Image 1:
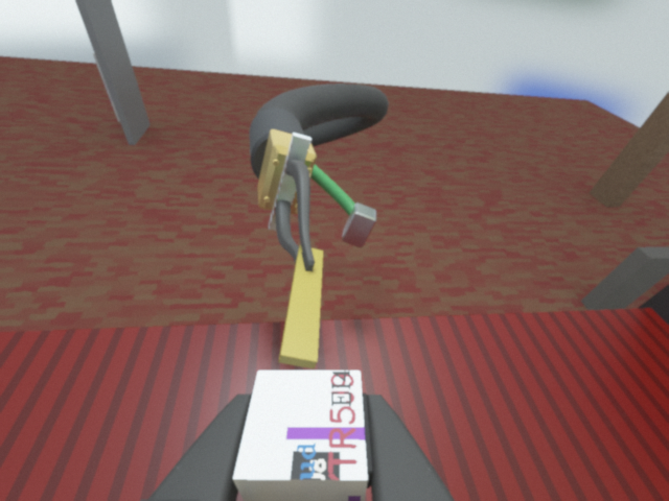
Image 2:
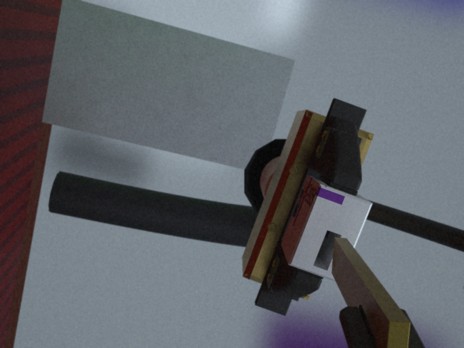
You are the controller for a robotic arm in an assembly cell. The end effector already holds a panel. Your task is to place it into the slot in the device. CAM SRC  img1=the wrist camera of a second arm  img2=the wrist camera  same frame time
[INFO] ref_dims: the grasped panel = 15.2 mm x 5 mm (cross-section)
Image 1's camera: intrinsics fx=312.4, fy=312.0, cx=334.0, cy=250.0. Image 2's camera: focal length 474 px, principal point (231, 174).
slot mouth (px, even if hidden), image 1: (292, 385)
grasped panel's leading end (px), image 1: (297, 362)
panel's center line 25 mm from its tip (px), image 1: (302, 318)
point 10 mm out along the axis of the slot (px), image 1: (295, 363)
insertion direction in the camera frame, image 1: [-0.01, 0.58, -0.81]
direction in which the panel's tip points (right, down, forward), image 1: [0.00, 0.54, -0.84]
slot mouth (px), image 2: (327, 250)
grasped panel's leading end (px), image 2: (338, 255)
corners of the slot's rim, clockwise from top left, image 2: (327, 230), (341, 235), (327, 270), (313, 265)
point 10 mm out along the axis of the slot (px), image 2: (331, 257)
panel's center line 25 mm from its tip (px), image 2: (350, 274)
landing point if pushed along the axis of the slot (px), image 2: (334, 250)
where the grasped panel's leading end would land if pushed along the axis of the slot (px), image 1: (295, 381)
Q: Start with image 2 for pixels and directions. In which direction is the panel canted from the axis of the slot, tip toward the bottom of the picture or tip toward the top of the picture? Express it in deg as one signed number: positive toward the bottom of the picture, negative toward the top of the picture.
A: 0
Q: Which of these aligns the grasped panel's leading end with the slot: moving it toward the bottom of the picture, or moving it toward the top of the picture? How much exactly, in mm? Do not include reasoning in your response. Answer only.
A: 0.2 mm down
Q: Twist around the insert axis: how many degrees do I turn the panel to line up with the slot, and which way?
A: 17°, clockwise
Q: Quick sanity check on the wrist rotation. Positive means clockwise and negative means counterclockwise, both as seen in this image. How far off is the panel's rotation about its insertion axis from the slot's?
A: -17°
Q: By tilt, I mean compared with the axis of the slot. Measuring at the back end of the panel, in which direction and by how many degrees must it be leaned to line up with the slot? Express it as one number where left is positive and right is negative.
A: -3°
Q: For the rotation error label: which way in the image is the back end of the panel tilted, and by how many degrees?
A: Left, 3°
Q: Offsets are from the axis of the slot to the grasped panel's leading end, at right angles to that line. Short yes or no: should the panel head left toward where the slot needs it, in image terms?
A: Yes
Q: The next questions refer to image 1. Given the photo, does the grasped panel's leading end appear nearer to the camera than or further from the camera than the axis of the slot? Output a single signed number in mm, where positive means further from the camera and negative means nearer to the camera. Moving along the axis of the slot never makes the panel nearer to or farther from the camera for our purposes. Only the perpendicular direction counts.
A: -3.2
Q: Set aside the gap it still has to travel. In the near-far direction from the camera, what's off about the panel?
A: It's too near the camera.
